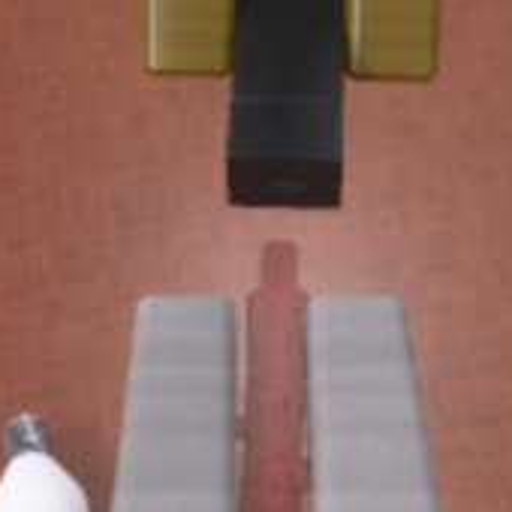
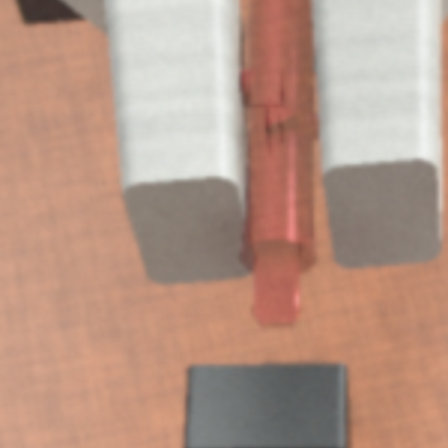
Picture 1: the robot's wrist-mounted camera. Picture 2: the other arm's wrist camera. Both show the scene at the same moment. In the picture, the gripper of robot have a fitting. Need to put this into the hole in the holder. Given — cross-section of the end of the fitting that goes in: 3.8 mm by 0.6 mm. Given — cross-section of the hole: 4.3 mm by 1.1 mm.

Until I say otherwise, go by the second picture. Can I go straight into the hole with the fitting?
Yes. It's lined up and straight, so push it straight in.
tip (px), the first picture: (280, 242)
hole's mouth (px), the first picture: (284, 184)
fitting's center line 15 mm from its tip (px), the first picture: (275, 377)
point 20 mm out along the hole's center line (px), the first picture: (277, 357)
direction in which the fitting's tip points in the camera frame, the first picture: [0.06, -0.79, 0.62]
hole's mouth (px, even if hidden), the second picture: (271, 397)
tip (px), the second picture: (276, 324)
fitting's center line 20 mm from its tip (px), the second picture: (280, 129)
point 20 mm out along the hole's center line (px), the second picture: (277, 193)
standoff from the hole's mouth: 7.0 mm
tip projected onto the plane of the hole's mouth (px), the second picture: (274, 398)
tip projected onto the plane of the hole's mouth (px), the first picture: (282, 185)
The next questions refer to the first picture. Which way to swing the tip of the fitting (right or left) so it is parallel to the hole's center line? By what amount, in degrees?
0.2° right
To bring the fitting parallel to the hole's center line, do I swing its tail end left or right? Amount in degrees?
0.2° left
